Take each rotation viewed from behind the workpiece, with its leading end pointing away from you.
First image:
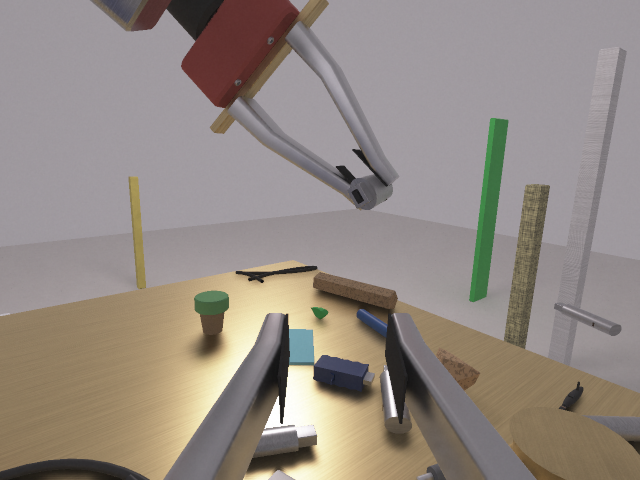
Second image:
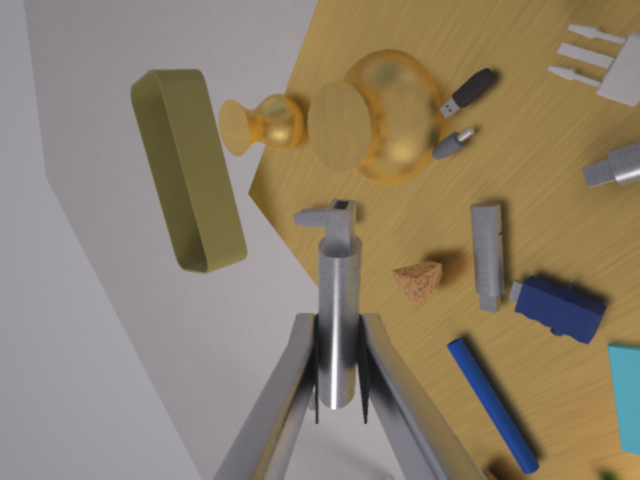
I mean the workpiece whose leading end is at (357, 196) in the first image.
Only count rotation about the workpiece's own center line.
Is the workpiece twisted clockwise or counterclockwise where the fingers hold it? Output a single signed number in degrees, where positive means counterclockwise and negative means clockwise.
13
